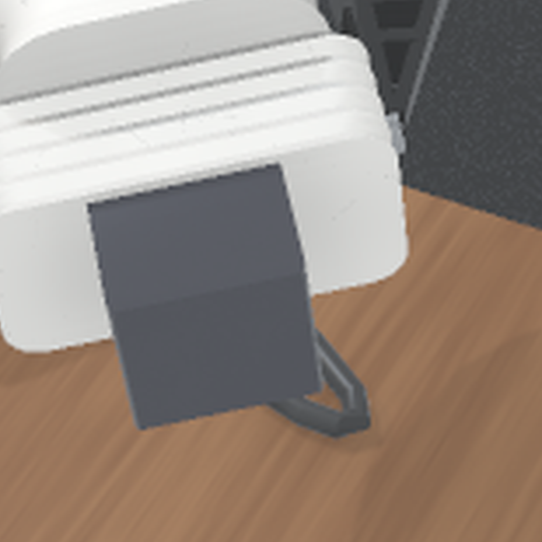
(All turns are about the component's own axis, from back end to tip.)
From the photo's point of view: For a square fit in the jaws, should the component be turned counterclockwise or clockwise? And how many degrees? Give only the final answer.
Clockwise, 11°

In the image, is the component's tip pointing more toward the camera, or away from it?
Toward
